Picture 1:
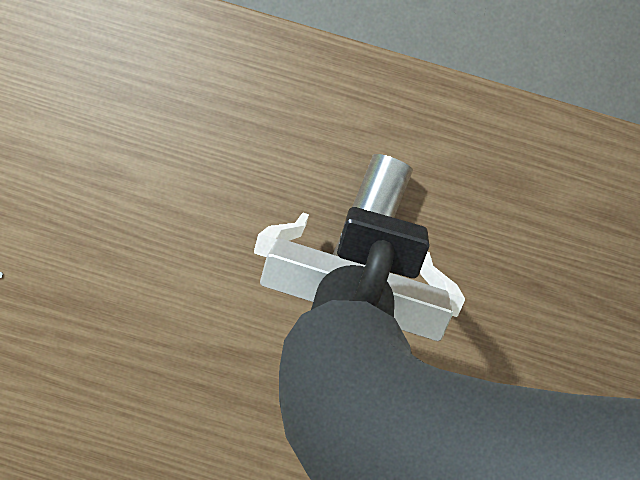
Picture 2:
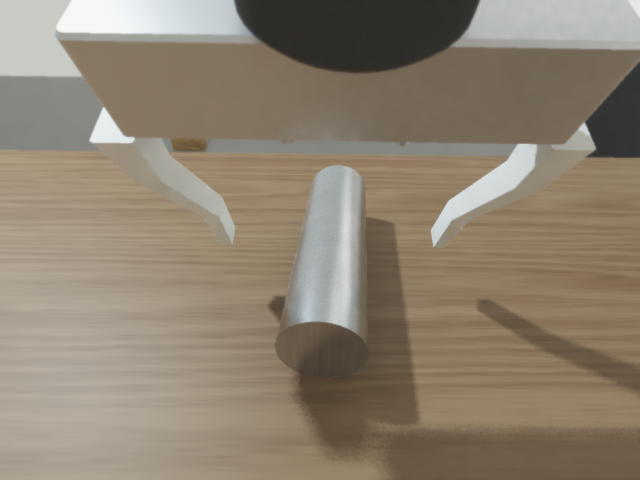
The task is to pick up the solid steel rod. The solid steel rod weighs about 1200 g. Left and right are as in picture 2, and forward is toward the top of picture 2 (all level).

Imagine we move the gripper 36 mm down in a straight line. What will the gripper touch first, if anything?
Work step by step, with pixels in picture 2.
Path of the gripper's tip: [333, 236] to [330, 286]
Height above the table: 33 mm to -3 mm
After 32 mm, a finger hits the table at [231, 287].
Answer: The table
